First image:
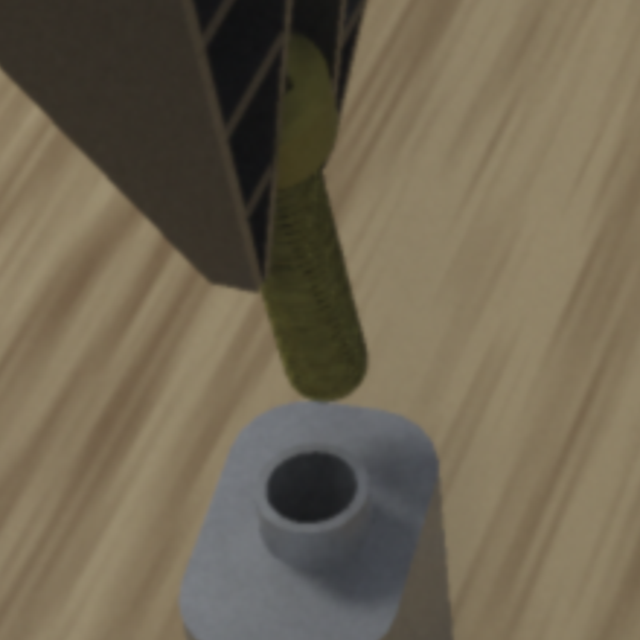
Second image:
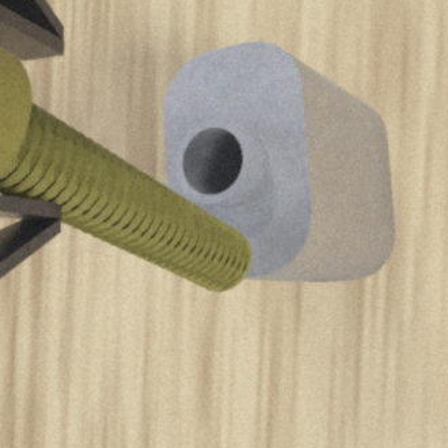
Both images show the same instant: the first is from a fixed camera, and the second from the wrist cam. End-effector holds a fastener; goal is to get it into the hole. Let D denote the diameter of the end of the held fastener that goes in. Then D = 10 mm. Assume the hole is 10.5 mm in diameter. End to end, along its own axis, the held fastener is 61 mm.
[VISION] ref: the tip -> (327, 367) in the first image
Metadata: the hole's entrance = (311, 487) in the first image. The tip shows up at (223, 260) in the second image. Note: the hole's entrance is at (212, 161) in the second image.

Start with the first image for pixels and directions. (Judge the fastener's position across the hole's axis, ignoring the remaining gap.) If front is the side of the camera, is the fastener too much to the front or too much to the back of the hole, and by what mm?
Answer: Too much to the back, 15 mm.

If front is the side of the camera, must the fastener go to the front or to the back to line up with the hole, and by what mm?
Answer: To the front, 15 mm.

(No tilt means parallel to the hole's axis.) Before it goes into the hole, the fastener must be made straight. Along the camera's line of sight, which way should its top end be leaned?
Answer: Away from the camera

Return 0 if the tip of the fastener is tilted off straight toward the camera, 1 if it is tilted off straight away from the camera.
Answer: 1

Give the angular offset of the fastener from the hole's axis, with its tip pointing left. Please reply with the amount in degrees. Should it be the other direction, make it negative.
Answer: -4

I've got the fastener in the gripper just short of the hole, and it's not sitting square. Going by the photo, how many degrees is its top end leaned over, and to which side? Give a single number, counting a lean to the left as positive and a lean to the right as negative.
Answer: 4°
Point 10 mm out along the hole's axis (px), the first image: (304, 432)
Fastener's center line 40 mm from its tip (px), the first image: (279, 191)
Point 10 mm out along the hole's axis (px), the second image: (179, 151)
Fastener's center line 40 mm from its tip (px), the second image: (52, 168)
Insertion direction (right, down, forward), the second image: [0.54, 0.04, 0.84]
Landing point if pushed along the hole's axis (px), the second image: (230, 261)
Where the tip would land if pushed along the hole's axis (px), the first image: (329, 381)
